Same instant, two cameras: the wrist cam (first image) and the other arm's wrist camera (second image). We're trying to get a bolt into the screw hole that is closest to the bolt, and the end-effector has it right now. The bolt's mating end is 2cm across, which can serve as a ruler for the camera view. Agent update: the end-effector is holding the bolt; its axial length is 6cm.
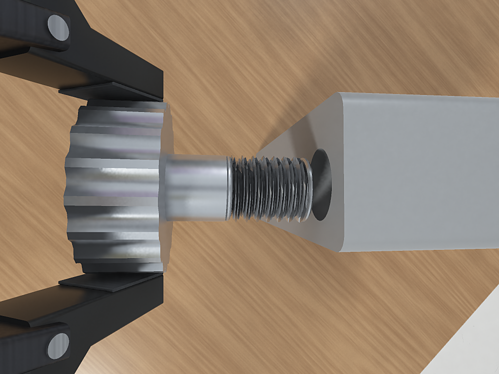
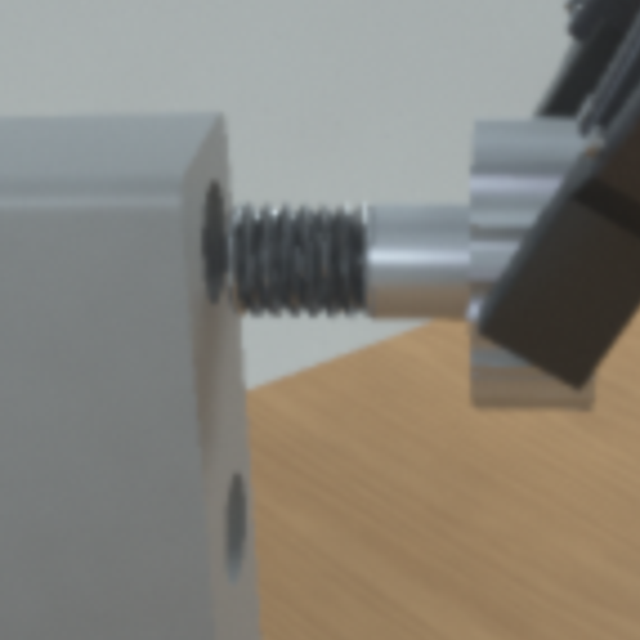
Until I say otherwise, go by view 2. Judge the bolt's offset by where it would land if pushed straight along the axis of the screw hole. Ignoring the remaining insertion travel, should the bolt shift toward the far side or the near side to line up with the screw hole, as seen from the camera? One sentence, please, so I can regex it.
It should shift toward the near side.

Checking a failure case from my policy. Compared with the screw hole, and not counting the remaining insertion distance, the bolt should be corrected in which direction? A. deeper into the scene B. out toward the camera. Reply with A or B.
B

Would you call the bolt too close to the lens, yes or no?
No

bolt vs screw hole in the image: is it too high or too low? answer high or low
low
